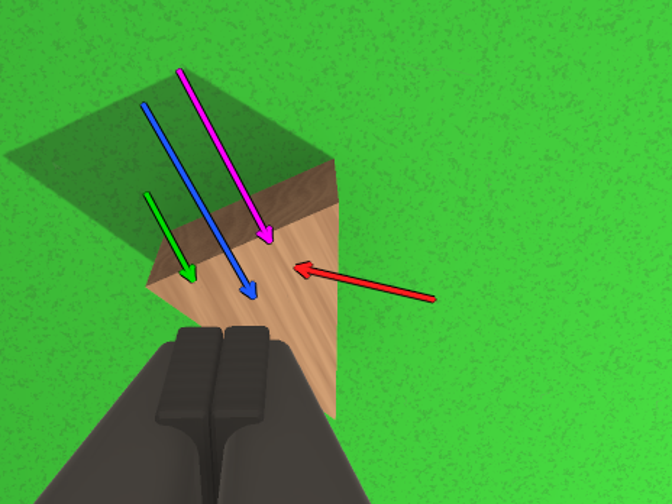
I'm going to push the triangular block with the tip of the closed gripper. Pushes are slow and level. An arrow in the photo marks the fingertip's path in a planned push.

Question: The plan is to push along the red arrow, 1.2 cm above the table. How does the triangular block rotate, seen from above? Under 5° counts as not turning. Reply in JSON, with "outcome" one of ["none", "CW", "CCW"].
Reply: {"outcome": "none"}

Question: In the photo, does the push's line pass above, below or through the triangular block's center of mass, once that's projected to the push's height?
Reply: Through it

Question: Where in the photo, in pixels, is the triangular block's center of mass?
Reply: [275, 277]

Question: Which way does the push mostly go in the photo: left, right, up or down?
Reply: left

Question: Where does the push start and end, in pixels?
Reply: From [433, 299] to [297, 267]
